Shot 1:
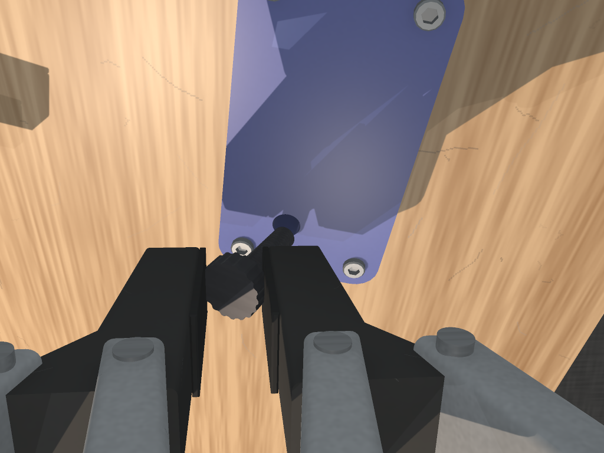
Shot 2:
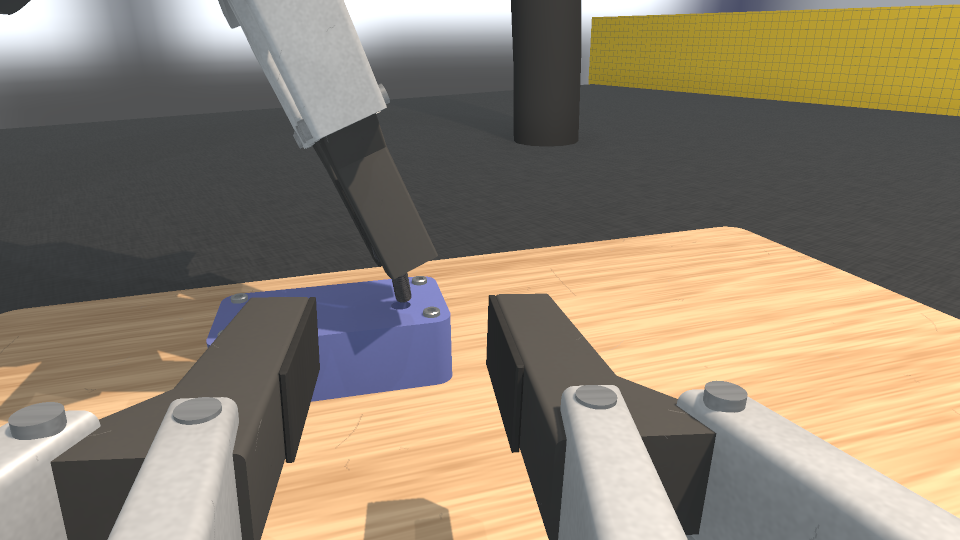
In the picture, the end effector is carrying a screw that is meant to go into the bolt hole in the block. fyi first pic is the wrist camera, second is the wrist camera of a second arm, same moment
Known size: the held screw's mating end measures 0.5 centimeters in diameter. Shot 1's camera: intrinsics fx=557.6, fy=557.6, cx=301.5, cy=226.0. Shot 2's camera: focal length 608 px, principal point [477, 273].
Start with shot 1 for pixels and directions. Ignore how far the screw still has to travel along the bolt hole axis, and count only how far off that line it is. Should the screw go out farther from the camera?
No
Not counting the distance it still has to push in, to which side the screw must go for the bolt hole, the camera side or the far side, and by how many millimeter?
To the camera side, 1 mm.
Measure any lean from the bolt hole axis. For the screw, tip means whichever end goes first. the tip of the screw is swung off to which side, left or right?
right
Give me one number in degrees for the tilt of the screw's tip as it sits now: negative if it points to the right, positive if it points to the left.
-20°
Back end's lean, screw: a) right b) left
b
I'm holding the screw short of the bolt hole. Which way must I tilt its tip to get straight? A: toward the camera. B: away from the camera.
A
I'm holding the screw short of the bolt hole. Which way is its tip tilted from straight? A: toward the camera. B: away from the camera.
B
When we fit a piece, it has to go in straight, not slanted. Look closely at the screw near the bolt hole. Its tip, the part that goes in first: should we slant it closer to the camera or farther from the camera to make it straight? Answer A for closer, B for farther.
A
